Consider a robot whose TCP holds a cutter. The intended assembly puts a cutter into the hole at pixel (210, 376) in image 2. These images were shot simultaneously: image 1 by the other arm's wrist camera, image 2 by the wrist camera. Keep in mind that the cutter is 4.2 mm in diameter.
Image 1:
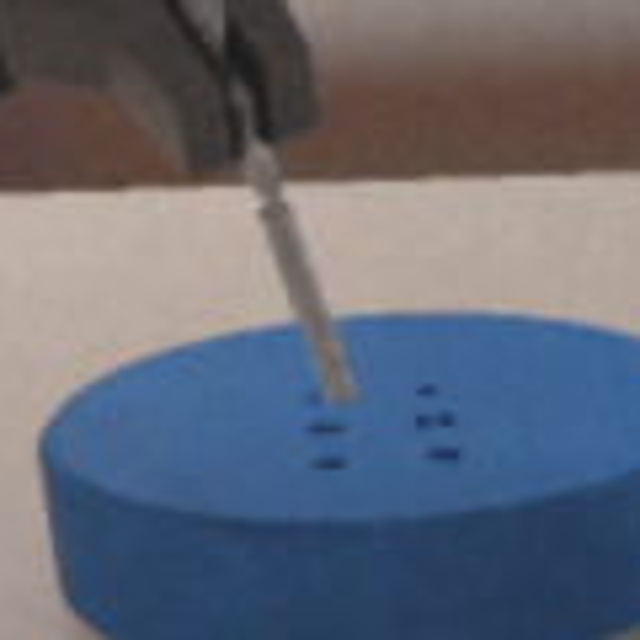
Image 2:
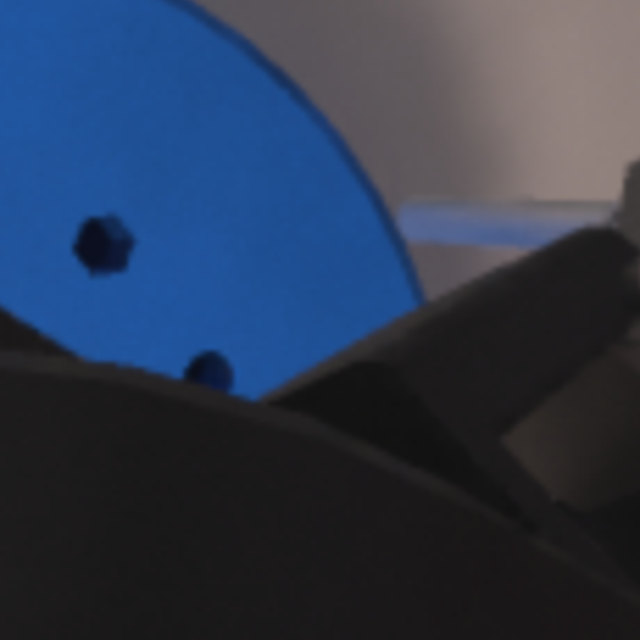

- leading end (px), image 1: (340, 397)
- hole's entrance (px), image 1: (329, 463)
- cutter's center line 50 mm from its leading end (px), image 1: (210, 29)
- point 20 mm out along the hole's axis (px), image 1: (316, 325)
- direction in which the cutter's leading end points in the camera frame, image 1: [0.20, 0.73, 0.65]
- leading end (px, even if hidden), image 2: (413, 218)
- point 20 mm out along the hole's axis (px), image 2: (258, 395)
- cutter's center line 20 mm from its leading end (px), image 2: (560, 225)
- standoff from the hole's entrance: 16.3 mm
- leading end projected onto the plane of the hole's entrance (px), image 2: (362, 218)
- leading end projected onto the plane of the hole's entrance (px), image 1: (351, 516)
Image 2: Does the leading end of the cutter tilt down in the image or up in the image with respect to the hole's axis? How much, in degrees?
up, 1.7 deg
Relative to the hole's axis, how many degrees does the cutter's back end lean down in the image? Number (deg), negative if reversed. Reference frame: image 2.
+1.7
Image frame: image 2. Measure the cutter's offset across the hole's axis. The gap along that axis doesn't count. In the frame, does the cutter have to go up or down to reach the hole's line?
It has to go down in the frame.
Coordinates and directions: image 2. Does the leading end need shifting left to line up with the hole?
yes
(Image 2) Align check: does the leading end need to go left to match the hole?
yes
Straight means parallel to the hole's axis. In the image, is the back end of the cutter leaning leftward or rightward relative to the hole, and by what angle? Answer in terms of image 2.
Rightward, 18.4°
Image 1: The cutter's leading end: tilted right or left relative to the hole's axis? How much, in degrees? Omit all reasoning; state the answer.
right, 12.7 deg
